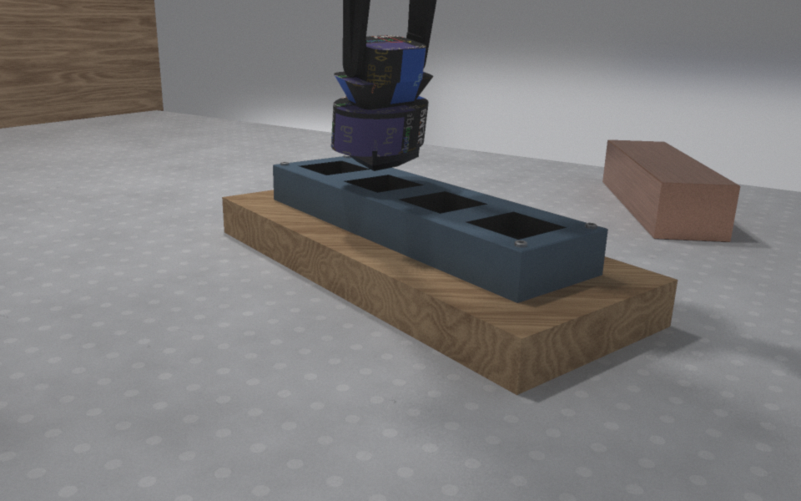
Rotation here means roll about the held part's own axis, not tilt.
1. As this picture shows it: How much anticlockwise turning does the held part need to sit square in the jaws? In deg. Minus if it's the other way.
-1
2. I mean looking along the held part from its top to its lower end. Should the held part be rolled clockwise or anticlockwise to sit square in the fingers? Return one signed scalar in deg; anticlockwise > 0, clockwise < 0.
-1
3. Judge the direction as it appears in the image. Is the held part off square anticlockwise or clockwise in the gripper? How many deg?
anticlockwise, 1°
